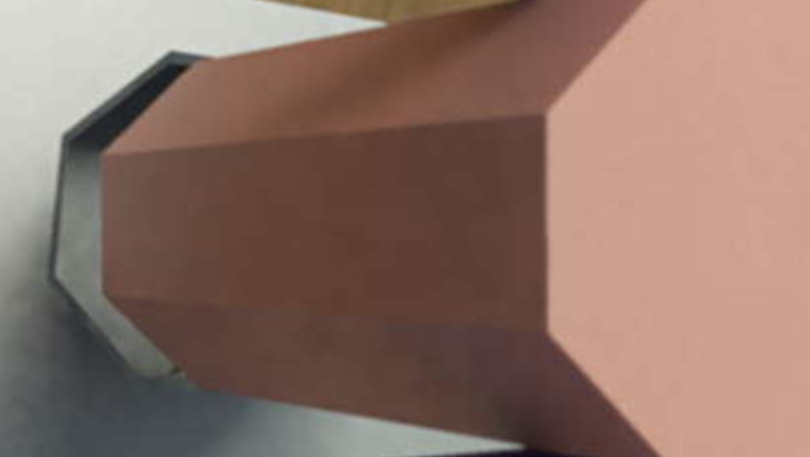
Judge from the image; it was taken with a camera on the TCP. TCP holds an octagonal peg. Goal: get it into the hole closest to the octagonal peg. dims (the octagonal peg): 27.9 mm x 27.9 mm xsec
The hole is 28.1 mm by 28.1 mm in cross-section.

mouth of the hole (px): (222, 224)
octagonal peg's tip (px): (262, 224)
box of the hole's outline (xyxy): [61, 64, 367, 382]
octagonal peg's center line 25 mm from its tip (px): (391, 223)
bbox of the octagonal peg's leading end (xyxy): [100, 61, 408, 387]
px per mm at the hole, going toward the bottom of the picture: 11.0
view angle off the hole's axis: 22°
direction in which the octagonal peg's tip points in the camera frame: [-0.60, 0.00, 0.80]
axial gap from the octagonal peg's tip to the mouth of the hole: 8.9 mm
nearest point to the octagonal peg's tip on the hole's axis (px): (262, 222)
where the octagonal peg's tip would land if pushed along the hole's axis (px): (222, 226)

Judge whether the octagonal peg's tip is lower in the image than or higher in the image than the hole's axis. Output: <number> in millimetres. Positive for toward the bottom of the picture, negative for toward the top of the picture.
+0.1

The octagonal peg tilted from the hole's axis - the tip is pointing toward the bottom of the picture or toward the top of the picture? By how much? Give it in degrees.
1° up

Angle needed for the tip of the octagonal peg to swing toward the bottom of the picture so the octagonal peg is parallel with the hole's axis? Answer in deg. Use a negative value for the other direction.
+1

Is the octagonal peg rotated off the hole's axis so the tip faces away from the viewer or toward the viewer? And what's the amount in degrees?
1° away

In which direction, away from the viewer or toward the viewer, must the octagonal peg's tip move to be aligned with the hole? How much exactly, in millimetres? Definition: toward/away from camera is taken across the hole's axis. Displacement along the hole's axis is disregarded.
0.0 mm
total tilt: 1°
